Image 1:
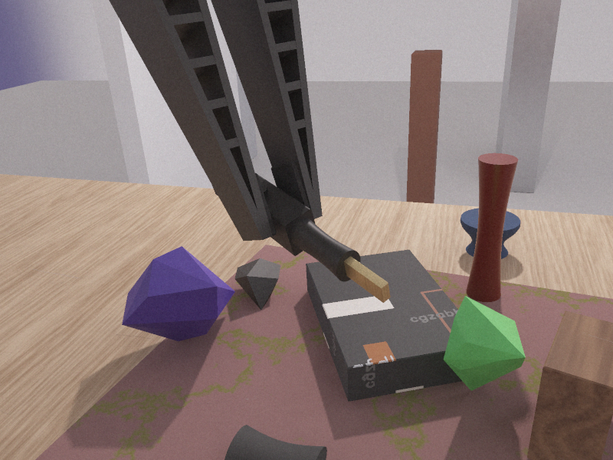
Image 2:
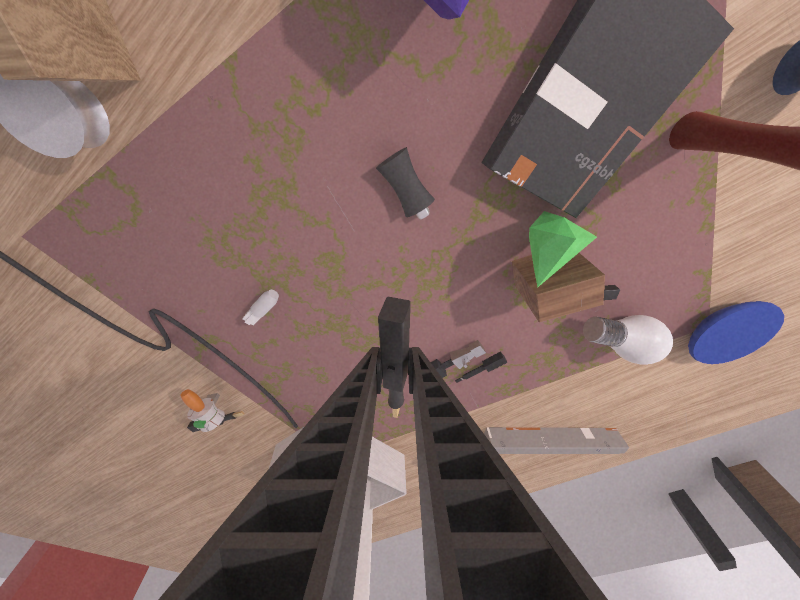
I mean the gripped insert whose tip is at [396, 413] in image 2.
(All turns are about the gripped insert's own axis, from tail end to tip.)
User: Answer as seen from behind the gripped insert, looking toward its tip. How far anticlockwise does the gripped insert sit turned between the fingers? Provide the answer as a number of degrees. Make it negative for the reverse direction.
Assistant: -14.7
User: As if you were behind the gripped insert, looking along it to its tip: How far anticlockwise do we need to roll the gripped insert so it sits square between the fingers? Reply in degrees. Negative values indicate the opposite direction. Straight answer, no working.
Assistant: 14.7
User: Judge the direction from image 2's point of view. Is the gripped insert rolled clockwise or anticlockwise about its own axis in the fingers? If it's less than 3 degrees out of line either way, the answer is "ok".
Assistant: Clockwise
